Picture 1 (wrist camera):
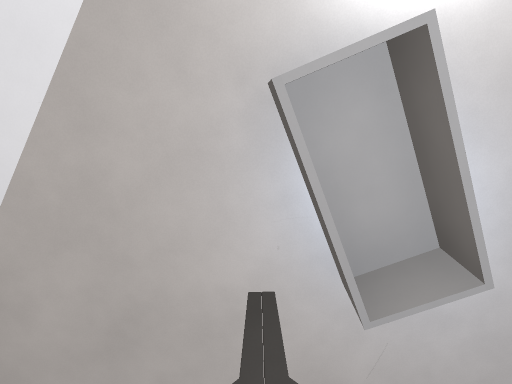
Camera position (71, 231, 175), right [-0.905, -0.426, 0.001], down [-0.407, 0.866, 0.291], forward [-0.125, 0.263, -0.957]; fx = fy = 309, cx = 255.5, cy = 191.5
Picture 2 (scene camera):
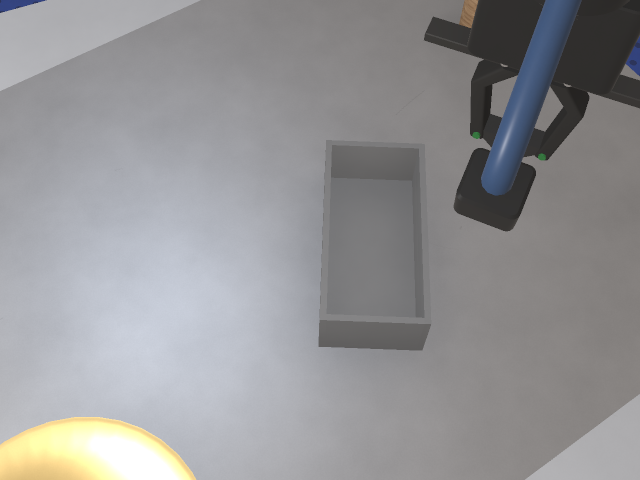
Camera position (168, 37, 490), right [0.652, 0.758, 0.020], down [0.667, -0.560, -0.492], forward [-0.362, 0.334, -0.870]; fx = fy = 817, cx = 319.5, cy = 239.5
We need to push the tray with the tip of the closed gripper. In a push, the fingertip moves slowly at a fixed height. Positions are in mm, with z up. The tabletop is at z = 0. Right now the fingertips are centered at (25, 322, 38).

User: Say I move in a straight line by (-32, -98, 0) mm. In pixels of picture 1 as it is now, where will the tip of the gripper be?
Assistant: (420, 161)

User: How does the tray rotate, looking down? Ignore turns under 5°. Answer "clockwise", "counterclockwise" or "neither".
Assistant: neither

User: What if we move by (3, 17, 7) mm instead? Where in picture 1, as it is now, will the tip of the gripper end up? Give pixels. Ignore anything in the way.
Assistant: (242, 336)

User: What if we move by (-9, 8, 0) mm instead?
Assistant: (270, 320)

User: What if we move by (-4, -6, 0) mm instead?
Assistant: (274, 296)

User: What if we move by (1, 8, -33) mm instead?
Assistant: (254, 278)

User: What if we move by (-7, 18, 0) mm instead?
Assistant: (258, 334)
